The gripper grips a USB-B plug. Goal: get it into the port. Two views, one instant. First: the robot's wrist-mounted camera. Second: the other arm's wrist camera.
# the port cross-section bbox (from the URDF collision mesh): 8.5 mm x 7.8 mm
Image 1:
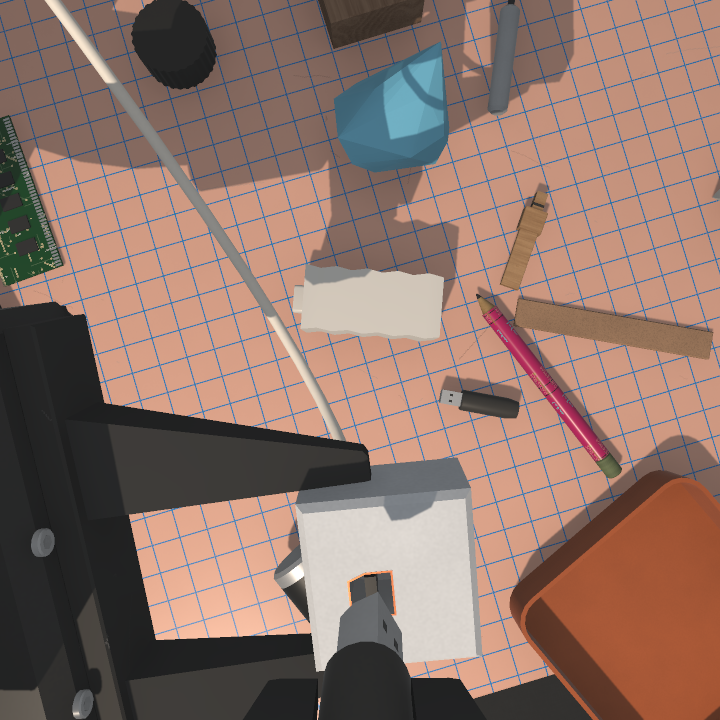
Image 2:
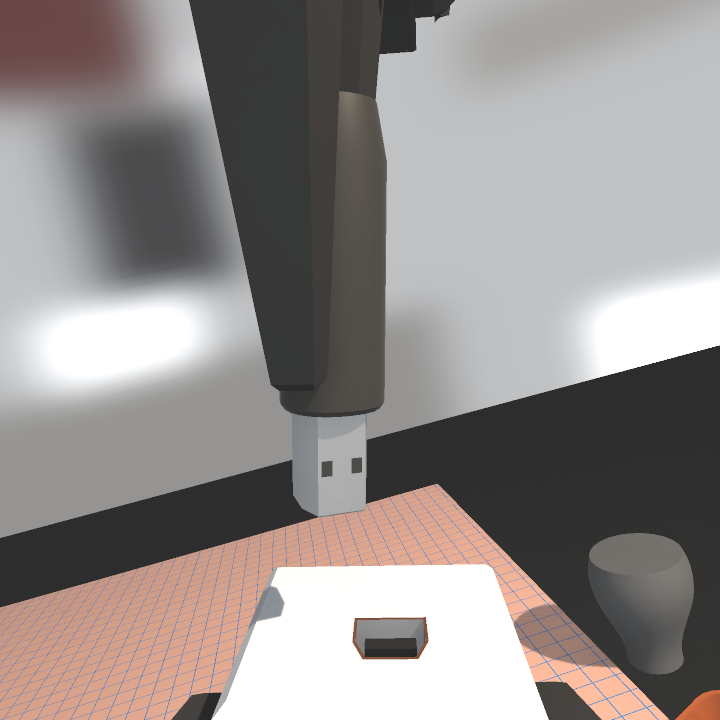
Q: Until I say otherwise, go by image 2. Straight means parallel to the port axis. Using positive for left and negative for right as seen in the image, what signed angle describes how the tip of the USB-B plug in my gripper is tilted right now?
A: 2°

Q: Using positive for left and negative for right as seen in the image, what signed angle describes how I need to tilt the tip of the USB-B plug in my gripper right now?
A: -2°

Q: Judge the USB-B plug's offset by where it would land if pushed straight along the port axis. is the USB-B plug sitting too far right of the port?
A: no

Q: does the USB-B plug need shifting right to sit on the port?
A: yes

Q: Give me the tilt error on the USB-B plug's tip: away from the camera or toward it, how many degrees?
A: Away from the camera, 2°

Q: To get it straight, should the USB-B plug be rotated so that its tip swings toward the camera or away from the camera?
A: Toward the camera

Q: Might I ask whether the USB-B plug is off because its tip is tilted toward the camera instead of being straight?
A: No

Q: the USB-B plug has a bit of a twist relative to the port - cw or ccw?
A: ccw

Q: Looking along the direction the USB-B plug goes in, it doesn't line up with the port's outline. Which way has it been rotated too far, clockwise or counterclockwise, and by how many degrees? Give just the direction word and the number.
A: counterclockwise 22
